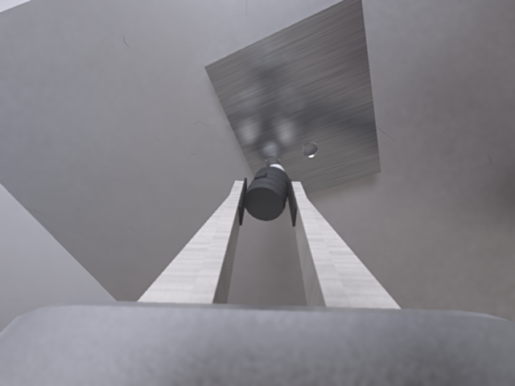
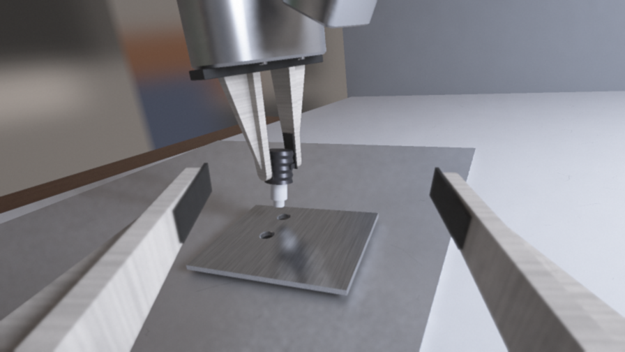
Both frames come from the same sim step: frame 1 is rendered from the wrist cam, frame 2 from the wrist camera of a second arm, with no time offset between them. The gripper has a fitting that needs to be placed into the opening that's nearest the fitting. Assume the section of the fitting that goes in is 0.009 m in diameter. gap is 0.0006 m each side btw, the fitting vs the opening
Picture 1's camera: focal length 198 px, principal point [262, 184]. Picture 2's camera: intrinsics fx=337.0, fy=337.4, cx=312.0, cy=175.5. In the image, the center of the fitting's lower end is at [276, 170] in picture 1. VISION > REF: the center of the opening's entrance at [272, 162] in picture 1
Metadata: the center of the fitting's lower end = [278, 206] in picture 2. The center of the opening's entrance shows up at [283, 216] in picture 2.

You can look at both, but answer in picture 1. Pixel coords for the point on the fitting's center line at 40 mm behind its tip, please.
[265, 200]
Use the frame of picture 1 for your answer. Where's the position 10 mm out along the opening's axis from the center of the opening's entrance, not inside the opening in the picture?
[273, 168]
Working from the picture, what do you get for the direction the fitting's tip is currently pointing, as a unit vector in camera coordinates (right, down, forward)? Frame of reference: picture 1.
[0.22, -0.46, 0.86]
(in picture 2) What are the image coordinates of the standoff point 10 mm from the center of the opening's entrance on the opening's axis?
[282, 205]
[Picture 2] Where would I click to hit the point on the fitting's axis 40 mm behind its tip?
[279, 156]
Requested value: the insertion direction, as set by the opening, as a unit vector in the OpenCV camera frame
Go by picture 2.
[0.11, 0.93, 0.34]
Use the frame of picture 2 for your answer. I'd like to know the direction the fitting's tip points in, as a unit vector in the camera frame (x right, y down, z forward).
[-0.03, 0.98, 0.21]
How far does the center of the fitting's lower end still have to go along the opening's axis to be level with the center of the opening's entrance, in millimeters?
10.5 mm
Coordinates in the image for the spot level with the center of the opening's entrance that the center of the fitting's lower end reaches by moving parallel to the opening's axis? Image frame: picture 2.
[280, 217]
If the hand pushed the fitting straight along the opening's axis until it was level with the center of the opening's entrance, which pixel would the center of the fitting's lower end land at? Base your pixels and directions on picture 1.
[276, 164]
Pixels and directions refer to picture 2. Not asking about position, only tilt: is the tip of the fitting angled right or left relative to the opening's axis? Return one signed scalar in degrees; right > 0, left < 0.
-9
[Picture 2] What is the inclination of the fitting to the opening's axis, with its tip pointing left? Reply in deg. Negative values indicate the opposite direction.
9
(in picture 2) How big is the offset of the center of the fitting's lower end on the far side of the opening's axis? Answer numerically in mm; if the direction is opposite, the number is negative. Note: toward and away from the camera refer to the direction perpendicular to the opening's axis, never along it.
-0.8
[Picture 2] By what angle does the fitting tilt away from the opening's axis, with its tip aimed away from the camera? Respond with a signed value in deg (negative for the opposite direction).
-7
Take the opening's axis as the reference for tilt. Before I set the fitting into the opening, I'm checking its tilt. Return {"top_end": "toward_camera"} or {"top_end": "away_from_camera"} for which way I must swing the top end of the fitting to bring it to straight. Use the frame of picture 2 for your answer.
{"top_end": "toward_camera"}
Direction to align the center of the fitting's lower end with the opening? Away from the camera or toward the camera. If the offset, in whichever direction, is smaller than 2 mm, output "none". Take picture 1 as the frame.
none
